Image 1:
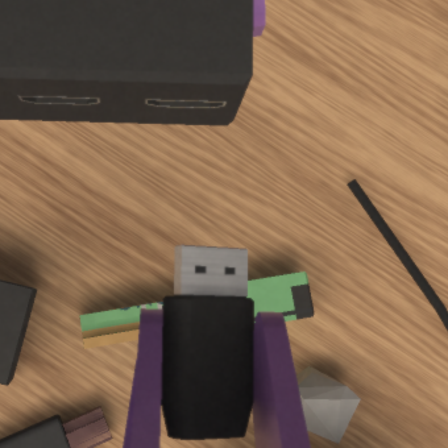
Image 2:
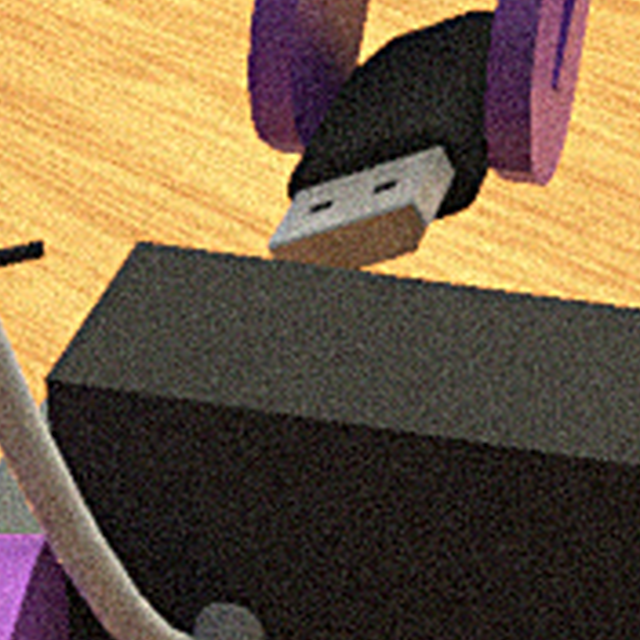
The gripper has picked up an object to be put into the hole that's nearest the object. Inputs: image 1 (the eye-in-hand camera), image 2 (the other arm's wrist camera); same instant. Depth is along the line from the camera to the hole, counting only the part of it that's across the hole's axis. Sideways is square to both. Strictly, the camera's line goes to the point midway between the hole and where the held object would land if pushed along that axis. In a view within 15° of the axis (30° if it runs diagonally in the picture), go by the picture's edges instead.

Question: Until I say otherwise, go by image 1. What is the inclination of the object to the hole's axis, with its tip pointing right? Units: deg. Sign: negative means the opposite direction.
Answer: 0
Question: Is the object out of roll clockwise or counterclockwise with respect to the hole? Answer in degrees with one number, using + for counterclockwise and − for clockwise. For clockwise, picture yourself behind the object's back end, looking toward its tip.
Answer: -27
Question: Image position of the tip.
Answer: (209, 247)
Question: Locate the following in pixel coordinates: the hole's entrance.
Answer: (185, 103)
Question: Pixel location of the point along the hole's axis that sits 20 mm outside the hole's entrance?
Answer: (183, 207)
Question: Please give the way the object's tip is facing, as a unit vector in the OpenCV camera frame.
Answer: [0.02, -0.97, 0.24]
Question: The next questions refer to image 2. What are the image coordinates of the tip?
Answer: (350, 247)
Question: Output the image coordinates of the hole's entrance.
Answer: (310, 462)
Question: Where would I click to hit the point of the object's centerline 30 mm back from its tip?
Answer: (442, 71)
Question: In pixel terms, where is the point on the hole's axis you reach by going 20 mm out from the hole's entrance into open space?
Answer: (387, 304)
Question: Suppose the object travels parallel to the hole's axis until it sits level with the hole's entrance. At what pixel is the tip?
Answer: (242, 453)
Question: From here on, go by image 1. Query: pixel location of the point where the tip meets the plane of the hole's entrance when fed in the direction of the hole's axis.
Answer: (211, 104)
